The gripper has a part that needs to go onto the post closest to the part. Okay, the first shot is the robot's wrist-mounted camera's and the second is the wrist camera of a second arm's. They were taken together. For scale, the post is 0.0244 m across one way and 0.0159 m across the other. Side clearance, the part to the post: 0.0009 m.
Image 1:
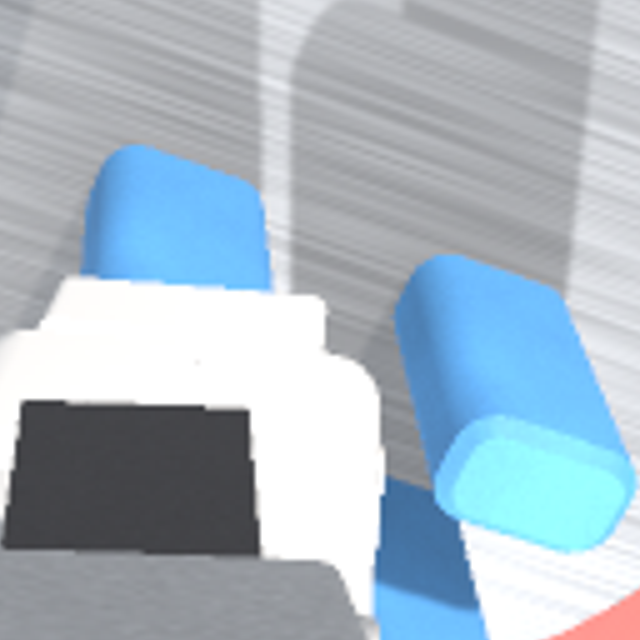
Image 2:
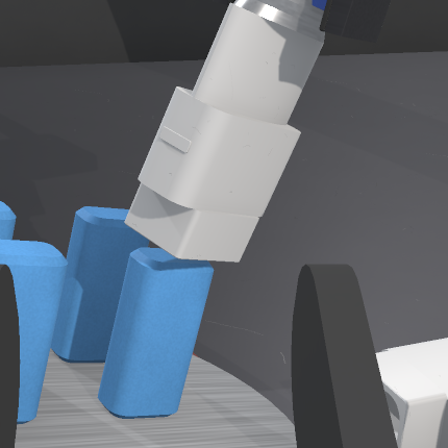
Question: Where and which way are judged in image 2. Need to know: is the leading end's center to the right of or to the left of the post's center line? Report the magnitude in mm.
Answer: right, 1.6 mm

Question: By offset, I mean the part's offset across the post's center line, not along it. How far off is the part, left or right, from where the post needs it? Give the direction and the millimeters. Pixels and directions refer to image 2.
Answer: 1.6 mm right
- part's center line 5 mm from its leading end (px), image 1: (183, 391)

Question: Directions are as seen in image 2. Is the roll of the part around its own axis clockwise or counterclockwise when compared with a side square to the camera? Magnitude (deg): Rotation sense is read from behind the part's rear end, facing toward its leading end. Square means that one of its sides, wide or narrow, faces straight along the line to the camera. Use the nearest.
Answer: clockwise, 34°
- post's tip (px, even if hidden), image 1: (178, 375)

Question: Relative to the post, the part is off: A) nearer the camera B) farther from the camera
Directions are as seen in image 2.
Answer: A

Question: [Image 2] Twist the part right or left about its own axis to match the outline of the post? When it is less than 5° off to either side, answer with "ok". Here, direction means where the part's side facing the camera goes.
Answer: left

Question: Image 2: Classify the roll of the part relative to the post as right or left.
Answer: right
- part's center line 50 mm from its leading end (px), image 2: (255, 78)
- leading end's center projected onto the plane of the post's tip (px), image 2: (178, 259)
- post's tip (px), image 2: (173, 255)
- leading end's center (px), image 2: (182, 243)
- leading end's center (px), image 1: (187, 375)
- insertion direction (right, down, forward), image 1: [0.01, -0.48, 0.88]
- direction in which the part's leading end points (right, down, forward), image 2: [-0.39, 0.87, 0.30]
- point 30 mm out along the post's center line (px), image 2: (198, 155)

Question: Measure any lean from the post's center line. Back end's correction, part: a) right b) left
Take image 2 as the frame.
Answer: b

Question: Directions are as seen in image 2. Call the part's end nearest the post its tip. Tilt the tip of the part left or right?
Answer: Right
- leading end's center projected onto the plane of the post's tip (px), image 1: (187, 355)
